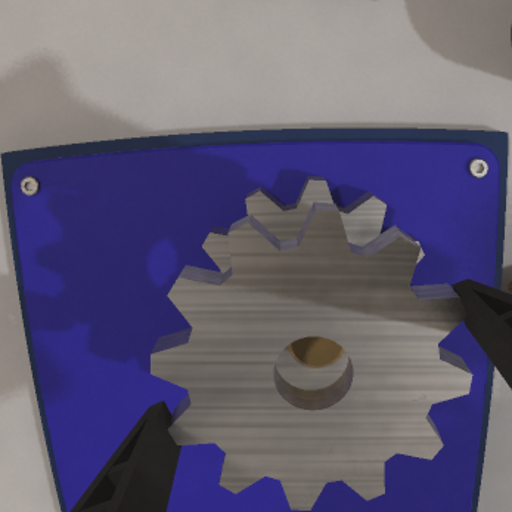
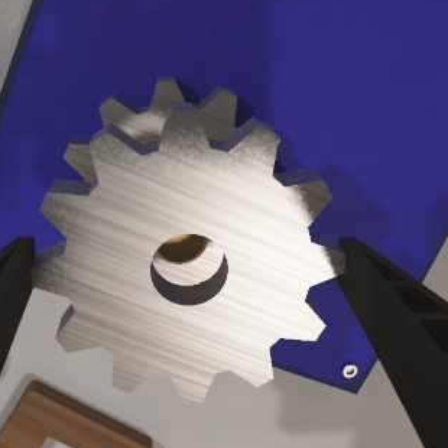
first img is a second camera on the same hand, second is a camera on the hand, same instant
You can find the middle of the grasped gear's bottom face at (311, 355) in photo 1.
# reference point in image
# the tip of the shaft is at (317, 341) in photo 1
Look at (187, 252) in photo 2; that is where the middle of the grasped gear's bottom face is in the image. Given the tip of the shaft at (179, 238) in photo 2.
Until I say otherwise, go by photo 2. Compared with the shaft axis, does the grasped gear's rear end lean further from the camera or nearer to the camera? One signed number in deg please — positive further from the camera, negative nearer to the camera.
0
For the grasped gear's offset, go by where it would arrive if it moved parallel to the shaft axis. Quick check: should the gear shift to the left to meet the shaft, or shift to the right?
It should shift to the left.
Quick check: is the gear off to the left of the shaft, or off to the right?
It's off to the right.
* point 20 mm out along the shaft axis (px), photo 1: (323, 386)
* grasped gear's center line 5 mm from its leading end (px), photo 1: (312, 366)
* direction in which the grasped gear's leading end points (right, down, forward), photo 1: [0.00, -0.40, 0.92]
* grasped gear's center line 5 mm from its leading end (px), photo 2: (188, 263)
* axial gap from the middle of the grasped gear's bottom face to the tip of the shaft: 6.4 mm
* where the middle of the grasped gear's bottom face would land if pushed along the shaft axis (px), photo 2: (185, 239)
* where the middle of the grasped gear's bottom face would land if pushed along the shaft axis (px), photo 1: (310, 343)
